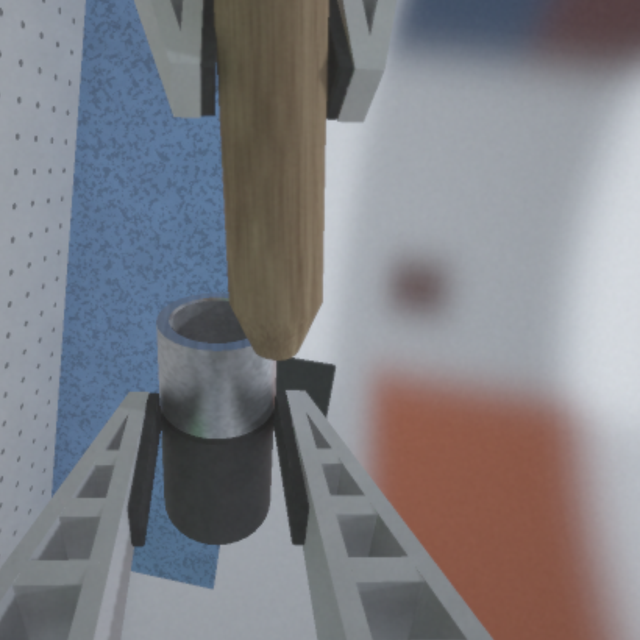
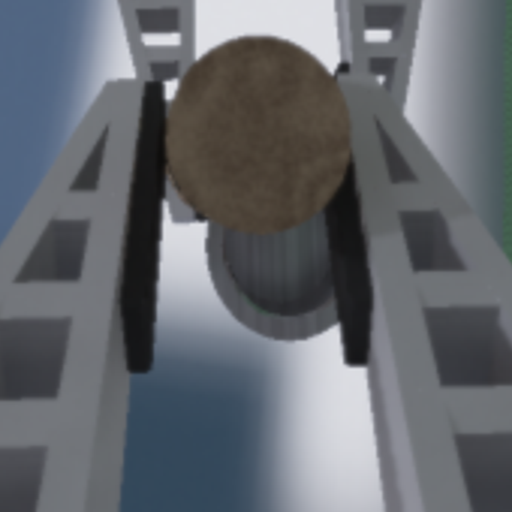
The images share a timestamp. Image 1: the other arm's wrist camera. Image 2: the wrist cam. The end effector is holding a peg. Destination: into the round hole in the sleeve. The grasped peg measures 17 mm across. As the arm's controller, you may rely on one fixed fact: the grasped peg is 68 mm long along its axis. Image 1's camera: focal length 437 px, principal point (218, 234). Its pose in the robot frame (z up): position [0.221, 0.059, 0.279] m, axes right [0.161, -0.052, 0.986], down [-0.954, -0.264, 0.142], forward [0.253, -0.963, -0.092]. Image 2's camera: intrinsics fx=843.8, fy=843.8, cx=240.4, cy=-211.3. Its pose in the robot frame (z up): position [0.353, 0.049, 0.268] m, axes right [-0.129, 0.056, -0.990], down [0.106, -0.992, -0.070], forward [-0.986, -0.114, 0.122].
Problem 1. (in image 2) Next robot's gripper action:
Swing the peg's tail end 3° to the left, pivoting on its tip. Shift the peg 11.3 mm to the right and 12.3 mm toward the bottom of the picture. Then guide it straight in.
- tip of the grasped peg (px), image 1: (276, 347)
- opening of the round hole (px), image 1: (217, 318)
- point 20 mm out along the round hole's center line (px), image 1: (217, 229)
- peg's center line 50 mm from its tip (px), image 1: (271, 64)
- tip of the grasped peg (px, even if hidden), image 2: (217, 157)
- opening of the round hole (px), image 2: (288, 243)
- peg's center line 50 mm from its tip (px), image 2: (243, 140)
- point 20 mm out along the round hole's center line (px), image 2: (299, 251)
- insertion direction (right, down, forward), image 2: [-0.03, 0.43, 0.90]
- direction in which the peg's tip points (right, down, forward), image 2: [-0.08, 0.43, 0.90]
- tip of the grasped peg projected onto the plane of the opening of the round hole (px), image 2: (217, 158)
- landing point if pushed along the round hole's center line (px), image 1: (275, 349)
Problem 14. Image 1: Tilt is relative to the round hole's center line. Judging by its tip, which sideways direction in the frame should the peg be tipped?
Left
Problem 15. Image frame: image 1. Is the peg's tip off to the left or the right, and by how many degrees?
The right, 3°
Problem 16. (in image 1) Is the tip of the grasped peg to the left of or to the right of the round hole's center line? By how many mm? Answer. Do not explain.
right, 11.9 mm
